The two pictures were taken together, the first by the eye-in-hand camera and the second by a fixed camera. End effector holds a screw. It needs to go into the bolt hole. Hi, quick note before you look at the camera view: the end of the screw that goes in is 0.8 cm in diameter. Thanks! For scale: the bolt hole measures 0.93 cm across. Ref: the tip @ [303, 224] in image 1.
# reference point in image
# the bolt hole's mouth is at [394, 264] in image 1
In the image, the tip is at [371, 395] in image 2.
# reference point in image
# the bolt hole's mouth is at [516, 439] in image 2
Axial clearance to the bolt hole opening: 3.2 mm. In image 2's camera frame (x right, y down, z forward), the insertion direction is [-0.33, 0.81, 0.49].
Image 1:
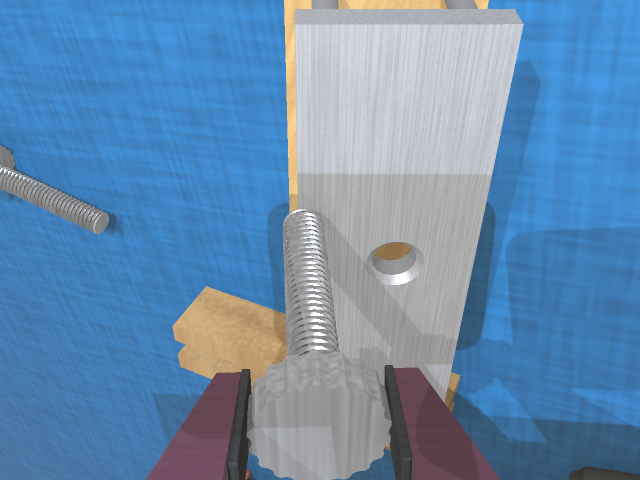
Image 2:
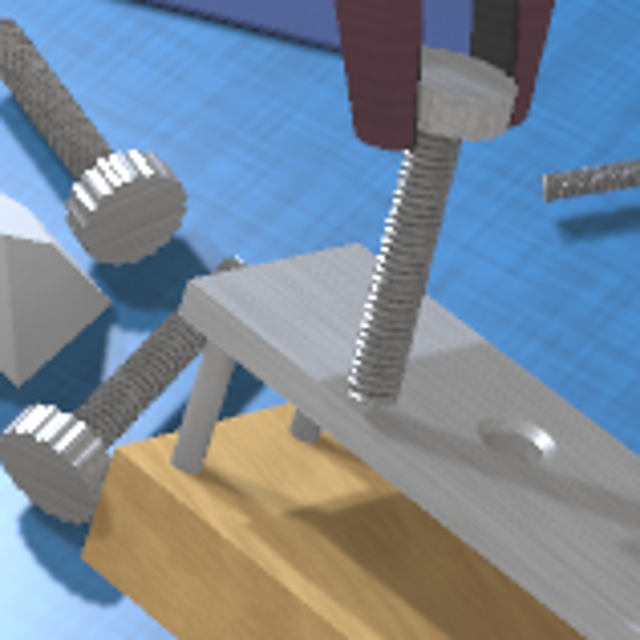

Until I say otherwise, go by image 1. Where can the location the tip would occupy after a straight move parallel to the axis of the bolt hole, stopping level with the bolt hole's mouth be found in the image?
[303, 214]

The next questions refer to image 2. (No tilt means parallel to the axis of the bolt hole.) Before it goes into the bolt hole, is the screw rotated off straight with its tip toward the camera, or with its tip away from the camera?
It's rotated with its tip toward the camera.

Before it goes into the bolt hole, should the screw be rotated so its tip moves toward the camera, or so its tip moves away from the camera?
It should be rotated so its tip moves away from the camera.

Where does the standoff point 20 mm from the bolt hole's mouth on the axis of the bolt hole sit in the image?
[555, 326]

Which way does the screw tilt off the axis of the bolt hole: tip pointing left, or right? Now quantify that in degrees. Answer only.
right, 3.9 degrees

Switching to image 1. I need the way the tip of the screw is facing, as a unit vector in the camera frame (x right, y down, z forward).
[-0.06, -0.56, 0.82]

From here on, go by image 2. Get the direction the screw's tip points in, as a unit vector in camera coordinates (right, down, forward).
[-0.27, 0.87, 0.41]

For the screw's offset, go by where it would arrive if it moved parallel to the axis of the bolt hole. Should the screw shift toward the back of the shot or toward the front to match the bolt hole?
Toward the back

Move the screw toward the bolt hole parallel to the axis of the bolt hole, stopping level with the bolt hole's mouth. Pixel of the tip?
[365, 414]

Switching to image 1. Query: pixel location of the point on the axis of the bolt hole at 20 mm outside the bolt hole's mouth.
[406, 336]

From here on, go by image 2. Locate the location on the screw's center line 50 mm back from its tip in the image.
[449, 81]

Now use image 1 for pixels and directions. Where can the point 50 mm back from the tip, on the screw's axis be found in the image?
[319, 429]
